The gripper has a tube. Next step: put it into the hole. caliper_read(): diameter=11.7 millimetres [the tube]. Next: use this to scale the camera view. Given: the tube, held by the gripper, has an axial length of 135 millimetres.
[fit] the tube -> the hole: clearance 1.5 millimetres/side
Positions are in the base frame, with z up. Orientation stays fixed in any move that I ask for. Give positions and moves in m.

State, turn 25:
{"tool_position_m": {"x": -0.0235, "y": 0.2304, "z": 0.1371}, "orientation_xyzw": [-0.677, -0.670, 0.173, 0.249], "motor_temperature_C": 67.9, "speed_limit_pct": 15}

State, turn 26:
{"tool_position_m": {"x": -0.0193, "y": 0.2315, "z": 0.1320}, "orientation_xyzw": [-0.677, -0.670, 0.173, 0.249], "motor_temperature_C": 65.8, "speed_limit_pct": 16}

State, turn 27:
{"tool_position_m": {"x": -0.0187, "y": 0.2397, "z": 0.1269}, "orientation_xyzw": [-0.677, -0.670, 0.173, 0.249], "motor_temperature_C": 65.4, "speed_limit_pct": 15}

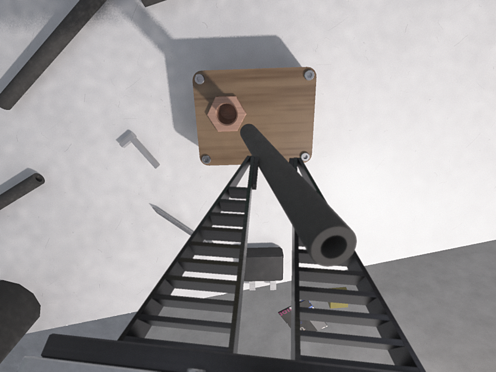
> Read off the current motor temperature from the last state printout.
65.4 C
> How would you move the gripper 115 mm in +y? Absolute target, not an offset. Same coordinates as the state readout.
{"x": -0.0187, "y": 0.3547, "z": 0.1269}
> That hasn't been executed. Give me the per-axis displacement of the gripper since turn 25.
{"x": 0.0048, "y": 0.0093, "z": -0.0102}
